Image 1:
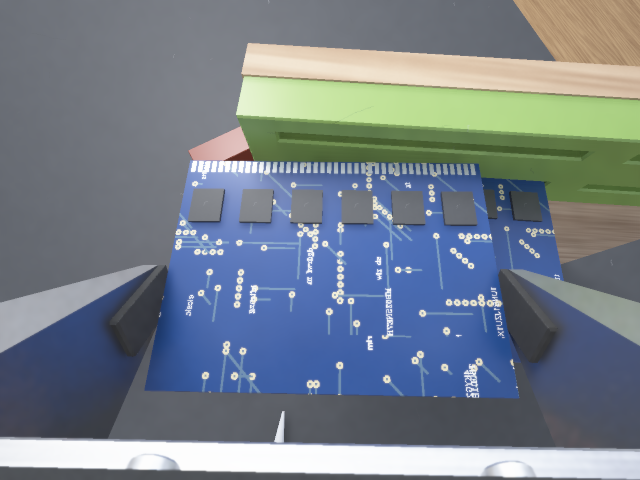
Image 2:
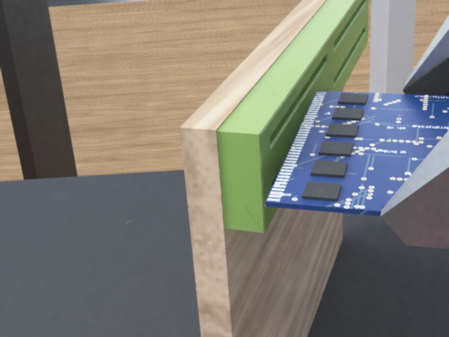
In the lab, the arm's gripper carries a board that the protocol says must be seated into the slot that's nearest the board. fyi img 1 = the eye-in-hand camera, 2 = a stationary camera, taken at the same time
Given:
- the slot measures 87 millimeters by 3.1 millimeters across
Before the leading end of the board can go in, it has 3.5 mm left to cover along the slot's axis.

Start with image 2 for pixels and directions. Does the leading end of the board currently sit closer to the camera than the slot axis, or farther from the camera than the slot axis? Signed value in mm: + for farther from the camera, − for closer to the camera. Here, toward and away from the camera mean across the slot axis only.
-23

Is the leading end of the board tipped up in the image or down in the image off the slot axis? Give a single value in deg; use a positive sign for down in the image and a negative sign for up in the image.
1

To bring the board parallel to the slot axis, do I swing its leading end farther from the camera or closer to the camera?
Farther

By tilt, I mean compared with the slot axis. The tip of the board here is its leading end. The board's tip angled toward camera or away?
toward

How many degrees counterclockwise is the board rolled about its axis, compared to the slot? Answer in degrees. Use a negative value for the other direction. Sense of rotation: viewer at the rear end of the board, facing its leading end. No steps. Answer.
1

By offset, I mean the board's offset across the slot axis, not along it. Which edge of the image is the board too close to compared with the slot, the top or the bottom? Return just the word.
bottom

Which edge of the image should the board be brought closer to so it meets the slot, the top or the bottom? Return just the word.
top
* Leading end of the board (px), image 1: (333, 163)
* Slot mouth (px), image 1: (431, 146)
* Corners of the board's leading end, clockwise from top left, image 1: (197, 160), (471, 163), (469, 166), (199, 163)
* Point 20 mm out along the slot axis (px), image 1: (435, 211)
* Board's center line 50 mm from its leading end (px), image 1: (331, 339)
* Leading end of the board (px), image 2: (294, 140)
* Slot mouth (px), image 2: (303, 94)
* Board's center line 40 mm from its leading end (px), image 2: (418, 147)
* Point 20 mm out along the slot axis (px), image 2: (358, 97)
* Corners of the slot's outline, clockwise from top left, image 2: (327, 53), (327, 61), (271, 146), (271, 137)
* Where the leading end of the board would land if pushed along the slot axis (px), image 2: (284, 139)
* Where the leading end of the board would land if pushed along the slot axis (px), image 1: (334, 153)

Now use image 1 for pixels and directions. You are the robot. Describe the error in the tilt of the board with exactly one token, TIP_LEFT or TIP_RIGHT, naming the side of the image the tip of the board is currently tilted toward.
TIP_LEFT

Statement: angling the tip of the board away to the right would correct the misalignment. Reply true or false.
true

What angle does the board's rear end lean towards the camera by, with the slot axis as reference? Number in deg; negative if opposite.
-1

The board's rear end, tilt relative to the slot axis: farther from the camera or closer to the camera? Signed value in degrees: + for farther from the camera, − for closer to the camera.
1
